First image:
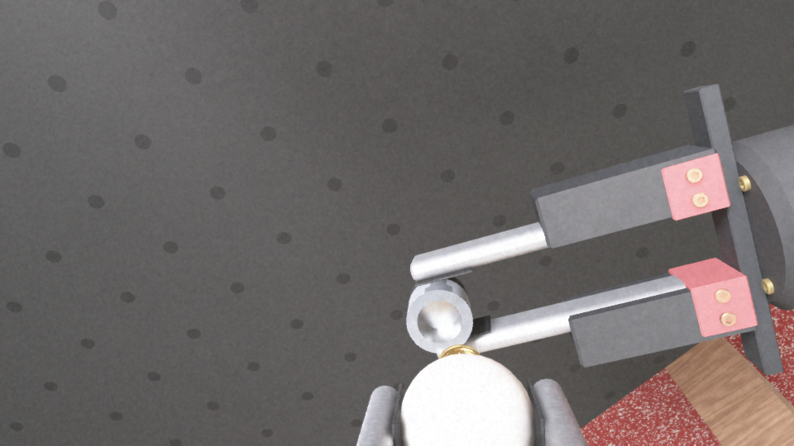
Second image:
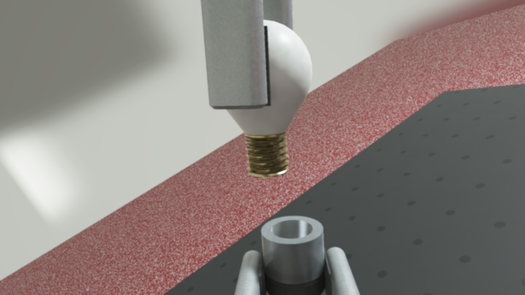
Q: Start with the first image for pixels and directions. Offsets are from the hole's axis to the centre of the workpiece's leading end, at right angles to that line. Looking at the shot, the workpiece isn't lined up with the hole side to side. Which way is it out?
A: Right
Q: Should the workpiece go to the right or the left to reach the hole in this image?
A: The left
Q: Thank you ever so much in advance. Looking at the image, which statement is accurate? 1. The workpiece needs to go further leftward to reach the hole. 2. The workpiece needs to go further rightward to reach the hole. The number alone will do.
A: 1
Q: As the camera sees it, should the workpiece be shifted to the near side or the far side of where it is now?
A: the near side
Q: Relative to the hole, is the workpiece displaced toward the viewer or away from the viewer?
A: Away from the viewer
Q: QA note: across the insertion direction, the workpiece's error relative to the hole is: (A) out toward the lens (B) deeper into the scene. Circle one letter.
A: B
